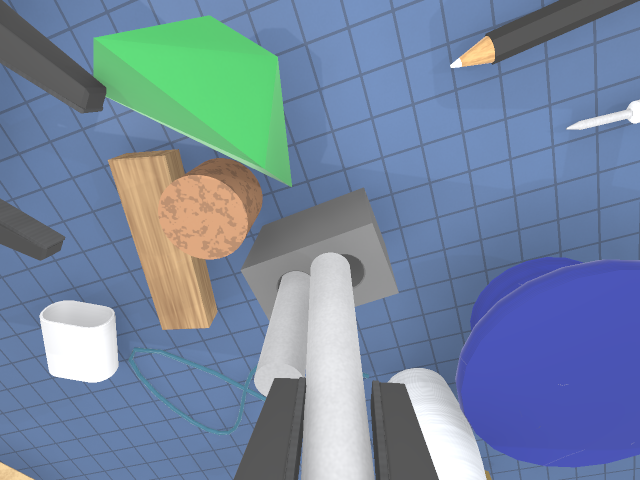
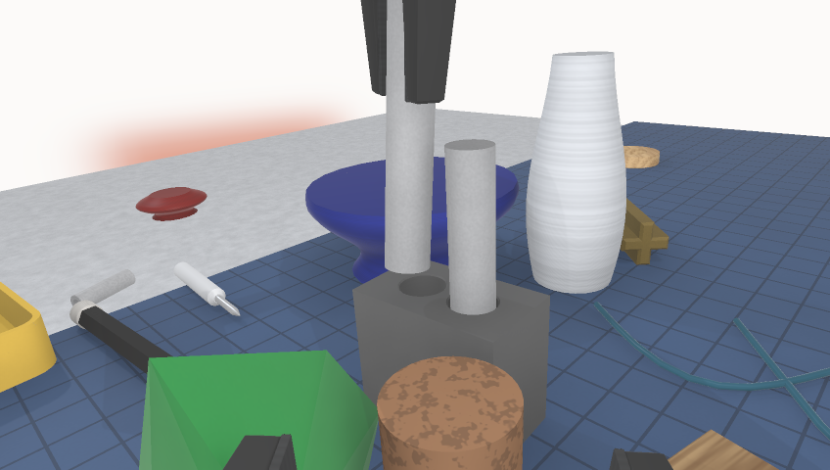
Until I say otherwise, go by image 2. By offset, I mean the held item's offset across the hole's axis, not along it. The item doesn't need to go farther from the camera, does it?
Yes, it does.
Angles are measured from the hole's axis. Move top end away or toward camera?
toward
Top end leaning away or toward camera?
away
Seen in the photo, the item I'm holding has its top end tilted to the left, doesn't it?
No
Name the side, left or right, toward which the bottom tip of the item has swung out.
left
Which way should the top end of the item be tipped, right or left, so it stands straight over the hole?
It should be tipped left.
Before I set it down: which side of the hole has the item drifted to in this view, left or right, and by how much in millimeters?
Left, 4.0 millimeters
